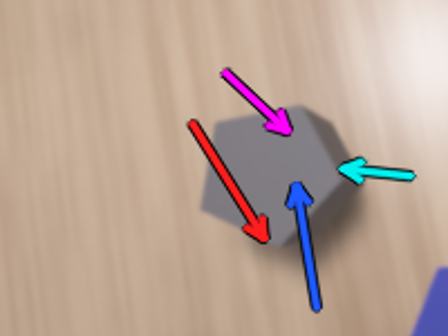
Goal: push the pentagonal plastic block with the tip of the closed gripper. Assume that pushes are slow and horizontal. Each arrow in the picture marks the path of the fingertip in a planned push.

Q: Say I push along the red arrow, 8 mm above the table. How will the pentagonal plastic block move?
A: It slides, and turns counterclockwise by about 30° (seen from above).
